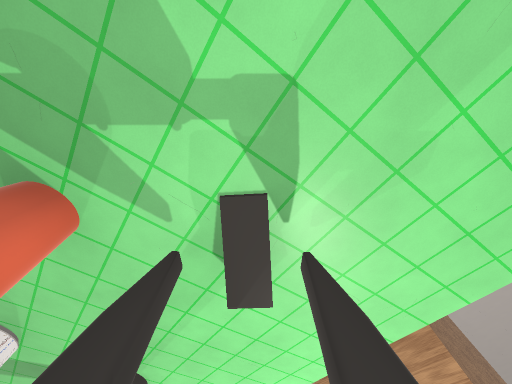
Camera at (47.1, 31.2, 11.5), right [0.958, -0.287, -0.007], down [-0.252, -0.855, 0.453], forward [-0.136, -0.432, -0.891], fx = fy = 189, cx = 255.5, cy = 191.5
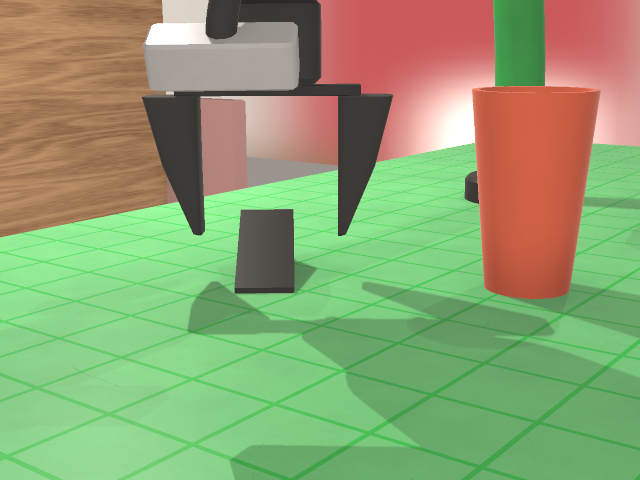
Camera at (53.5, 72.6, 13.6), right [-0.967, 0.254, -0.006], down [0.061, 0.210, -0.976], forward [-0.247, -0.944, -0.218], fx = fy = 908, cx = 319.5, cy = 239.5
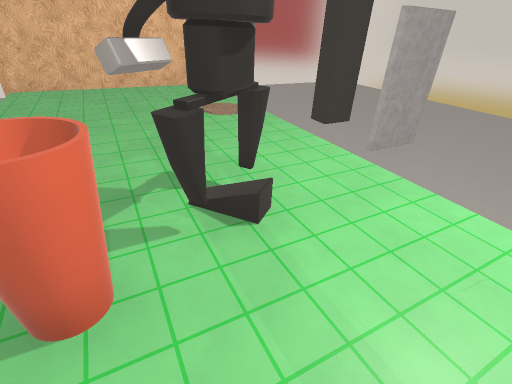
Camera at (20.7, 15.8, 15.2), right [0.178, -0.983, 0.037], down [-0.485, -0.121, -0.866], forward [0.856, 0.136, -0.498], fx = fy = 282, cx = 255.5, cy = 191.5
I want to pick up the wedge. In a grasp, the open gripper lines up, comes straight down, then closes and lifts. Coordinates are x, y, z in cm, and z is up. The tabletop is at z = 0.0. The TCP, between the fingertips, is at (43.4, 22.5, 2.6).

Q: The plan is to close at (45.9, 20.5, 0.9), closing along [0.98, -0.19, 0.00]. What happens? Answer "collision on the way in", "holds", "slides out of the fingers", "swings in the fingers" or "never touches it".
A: collision on the way in
